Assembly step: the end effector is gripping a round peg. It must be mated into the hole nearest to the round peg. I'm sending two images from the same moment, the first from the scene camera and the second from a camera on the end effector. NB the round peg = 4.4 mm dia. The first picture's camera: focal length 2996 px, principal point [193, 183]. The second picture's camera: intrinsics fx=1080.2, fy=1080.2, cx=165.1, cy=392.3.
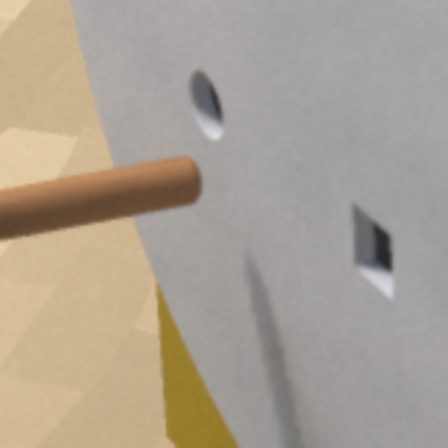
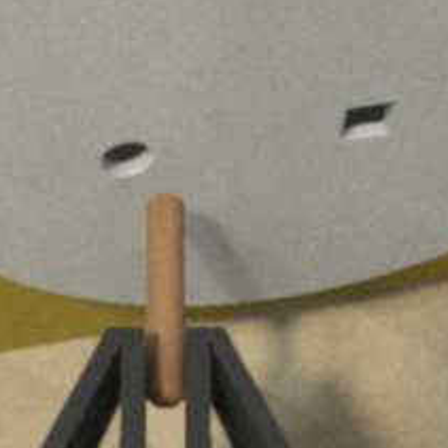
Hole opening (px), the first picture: [206, 104]
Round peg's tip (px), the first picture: [197, 178]
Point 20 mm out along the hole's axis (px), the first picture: [2, 167]
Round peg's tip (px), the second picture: [165, 200]
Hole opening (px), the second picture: [126, 159]
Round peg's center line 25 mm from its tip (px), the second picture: [165, 389]
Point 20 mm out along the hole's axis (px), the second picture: [159, 308]
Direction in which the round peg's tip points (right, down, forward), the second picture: [0.00, -0.90, 0.43]
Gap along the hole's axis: 3.2 mm
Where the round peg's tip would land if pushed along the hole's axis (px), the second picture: [160, 177]
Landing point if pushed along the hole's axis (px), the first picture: [229, 168]
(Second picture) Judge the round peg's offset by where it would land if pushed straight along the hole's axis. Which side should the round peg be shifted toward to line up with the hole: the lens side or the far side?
the lens side
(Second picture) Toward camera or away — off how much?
5.0 mm away from the camera.
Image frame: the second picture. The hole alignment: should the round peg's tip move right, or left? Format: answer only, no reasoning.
Left
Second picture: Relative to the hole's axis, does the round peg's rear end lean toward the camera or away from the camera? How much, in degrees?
Toward, 2°
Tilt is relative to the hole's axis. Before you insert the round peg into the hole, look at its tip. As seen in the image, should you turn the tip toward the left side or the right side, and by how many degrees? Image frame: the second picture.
The left side, 11 degrees
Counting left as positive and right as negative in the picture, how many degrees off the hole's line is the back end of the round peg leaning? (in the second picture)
11°
